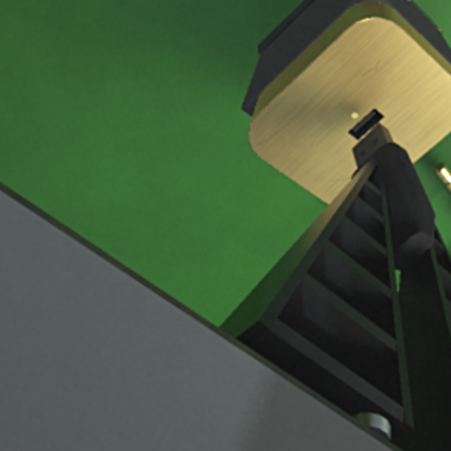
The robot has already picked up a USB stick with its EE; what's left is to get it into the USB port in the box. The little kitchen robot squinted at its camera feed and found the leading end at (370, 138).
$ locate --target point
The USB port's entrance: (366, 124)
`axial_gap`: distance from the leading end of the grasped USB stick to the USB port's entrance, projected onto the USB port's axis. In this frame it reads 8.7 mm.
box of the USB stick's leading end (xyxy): [351, 121, 388, 155]
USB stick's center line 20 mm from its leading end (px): (386, 185)
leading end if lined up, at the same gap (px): (368, 140)
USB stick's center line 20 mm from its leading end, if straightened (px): (375, 183)
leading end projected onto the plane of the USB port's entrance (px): (368, 122)
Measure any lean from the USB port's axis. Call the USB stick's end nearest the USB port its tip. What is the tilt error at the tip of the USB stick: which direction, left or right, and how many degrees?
Left, 8.0°
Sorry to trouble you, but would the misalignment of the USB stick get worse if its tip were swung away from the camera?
No
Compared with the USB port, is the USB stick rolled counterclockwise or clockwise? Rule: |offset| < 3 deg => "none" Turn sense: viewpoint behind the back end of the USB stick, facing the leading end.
none
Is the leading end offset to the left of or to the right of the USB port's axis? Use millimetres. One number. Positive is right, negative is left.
0.6
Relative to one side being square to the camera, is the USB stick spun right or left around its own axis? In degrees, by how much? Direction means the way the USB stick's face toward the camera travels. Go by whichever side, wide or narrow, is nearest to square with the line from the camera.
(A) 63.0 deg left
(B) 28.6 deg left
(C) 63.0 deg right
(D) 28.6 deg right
B
